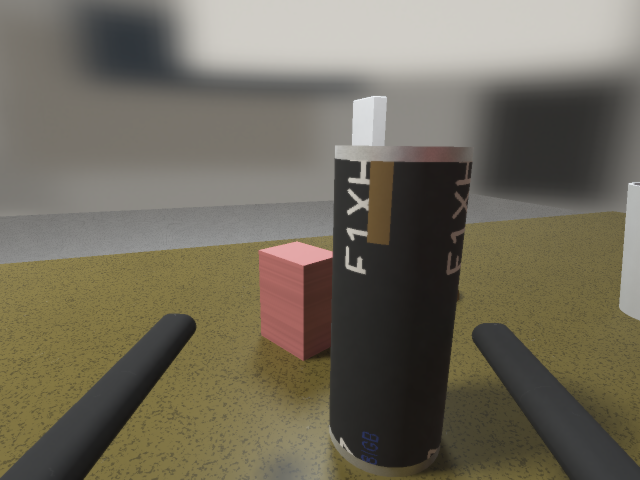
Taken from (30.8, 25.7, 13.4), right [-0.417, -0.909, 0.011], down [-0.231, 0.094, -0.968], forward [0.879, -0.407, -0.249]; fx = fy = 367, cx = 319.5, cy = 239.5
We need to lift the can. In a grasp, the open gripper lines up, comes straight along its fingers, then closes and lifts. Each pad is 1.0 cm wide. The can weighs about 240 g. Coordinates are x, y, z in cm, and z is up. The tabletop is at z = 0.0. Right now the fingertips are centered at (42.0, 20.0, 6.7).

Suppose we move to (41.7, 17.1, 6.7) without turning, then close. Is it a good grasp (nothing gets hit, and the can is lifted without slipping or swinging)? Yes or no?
No

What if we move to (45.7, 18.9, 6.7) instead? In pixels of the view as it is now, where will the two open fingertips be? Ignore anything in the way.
(210, 287) and (425, 293)

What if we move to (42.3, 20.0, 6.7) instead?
(196, 320) and (463, 329)

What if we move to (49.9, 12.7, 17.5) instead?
(298, 71) and (478, 72)

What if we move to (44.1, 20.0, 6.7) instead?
(191, 303) and (431, 309)
